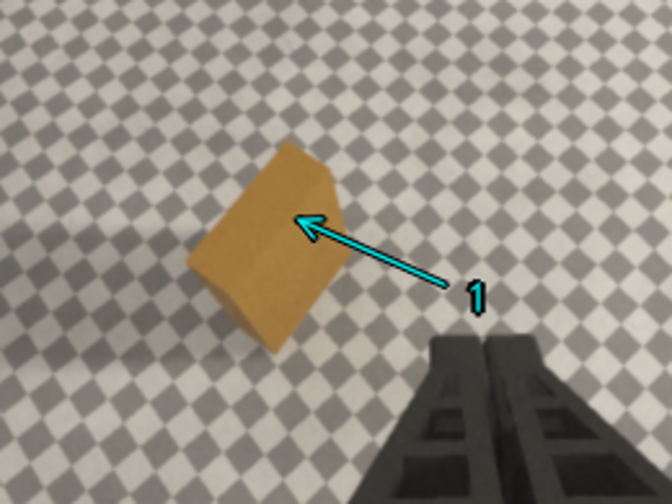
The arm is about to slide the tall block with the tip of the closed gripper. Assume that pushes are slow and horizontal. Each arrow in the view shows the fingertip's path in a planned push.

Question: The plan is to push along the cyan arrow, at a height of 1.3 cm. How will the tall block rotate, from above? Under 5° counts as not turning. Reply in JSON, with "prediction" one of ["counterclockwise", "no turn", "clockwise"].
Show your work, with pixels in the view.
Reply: The push goes from [445, 284] to [299, 220].
In the view, it goes mostly left.
The center of mass is at [280, 256]. Projected to the push's height, it's at [292, 281].
The push's line passes above the center of mass.
Pushing left, above the center of mass, turns it counterclockwise.
Answer: {"prediction": "counterclockwise"}
